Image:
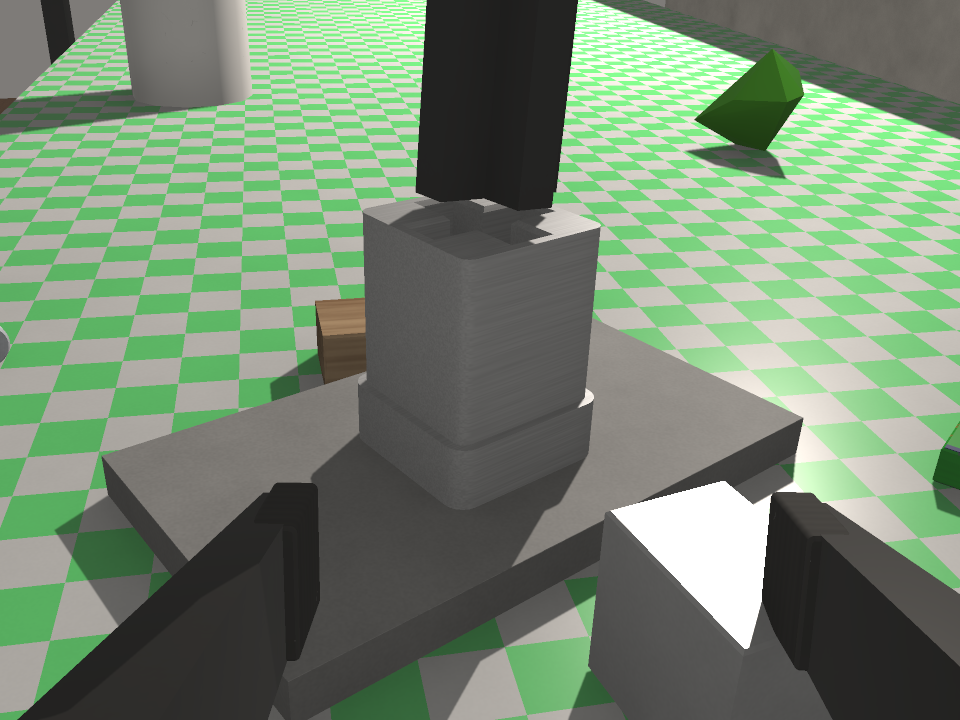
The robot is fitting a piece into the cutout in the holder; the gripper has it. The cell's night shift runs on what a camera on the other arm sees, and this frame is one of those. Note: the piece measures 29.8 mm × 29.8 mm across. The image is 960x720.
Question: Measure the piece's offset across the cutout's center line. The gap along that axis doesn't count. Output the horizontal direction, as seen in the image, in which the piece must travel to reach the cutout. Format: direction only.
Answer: left
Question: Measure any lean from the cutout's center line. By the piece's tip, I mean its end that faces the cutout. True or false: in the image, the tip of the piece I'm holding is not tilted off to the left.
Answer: False
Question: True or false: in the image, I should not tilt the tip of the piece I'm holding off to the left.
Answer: True
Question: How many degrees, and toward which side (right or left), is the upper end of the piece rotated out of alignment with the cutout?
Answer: 3° to the right
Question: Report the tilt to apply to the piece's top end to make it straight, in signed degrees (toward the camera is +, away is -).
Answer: +5°
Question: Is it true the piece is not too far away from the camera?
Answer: No
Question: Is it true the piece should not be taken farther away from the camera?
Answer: Yes
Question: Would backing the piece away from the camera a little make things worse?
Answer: Yes
